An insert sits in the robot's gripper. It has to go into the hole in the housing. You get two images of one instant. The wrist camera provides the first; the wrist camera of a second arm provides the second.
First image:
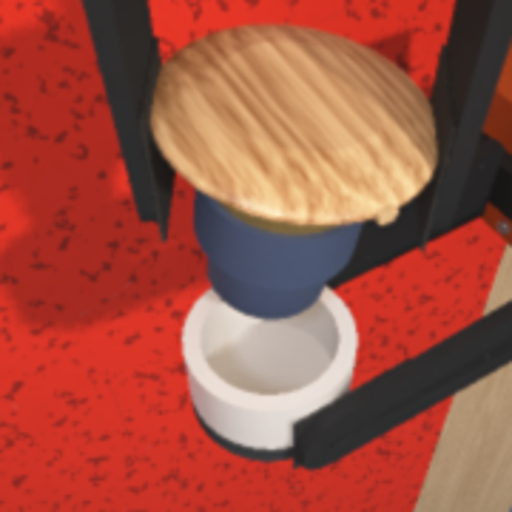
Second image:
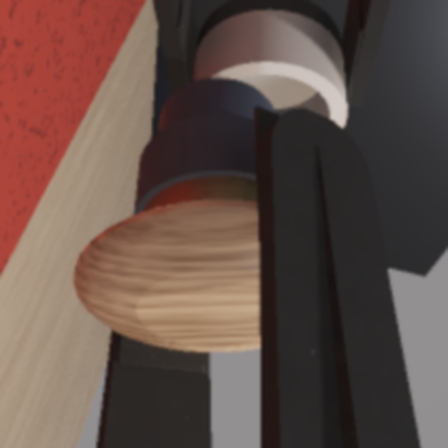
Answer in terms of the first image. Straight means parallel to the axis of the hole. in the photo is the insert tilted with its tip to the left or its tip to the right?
left
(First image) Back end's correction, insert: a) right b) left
b
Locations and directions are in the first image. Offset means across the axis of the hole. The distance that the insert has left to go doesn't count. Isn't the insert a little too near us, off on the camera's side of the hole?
No
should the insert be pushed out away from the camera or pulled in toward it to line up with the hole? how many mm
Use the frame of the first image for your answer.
pulled in toward the camera, 14.2 mm
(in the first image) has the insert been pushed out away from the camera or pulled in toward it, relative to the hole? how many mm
pushed out away from the camera, 14.2 mm
